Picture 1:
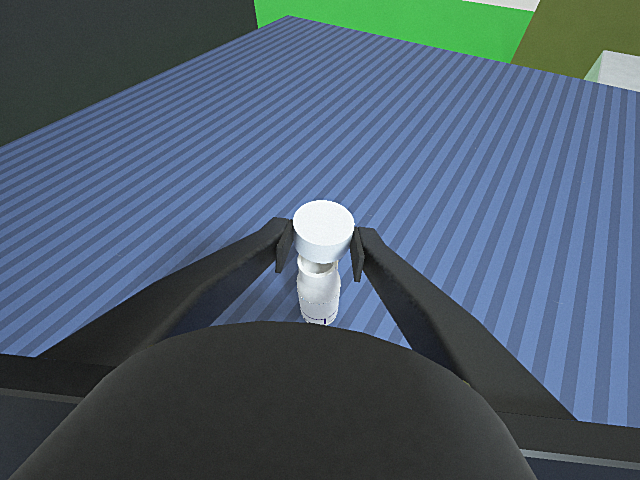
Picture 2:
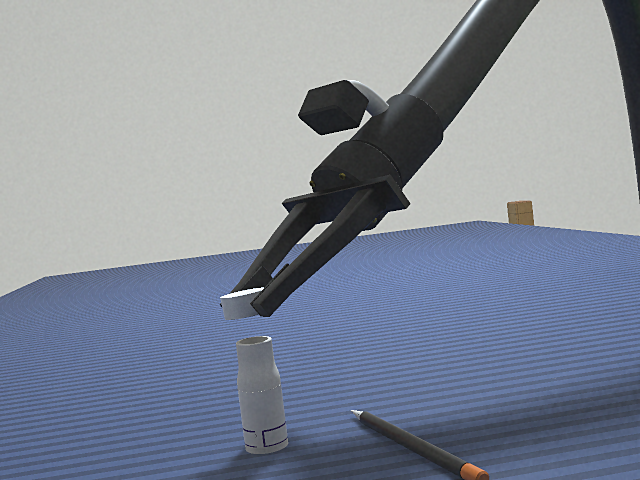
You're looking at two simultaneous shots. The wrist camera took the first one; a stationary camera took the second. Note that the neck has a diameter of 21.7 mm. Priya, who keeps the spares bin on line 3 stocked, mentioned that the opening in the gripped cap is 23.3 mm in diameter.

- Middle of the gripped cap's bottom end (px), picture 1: (321, 240)
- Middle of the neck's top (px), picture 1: (317, 259)
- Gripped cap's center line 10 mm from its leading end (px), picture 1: (323, 226)
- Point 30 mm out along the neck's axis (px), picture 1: (316, 222)
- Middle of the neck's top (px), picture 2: (253, 340)
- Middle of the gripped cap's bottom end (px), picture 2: (247, 314)
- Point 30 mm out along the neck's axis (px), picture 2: (247, 291)
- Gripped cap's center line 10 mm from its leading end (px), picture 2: (243, 298)
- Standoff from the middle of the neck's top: 1.58 cm
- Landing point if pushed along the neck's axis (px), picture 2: (250, 340)
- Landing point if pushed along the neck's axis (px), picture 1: (321, 257)
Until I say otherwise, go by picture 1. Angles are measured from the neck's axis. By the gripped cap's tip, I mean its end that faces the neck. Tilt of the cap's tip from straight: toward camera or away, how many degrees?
Toward, 2°
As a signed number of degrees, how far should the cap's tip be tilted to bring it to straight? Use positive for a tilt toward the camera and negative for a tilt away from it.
-2°
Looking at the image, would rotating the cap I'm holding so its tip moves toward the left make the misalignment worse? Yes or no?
Yes
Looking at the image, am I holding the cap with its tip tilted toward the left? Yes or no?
Yes
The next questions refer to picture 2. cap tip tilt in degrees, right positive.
4
